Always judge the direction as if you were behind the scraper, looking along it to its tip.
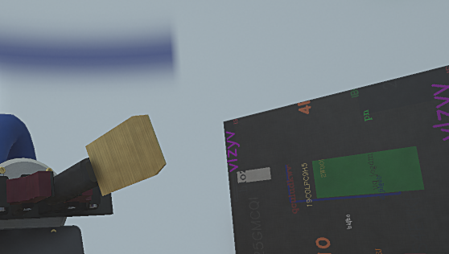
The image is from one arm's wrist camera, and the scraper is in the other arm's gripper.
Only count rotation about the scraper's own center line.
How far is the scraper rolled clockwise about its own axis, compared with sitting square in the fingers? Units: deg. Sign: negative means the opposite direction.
15
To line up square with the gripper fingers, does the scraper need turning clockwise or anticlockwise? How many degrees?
15° anticlockwise
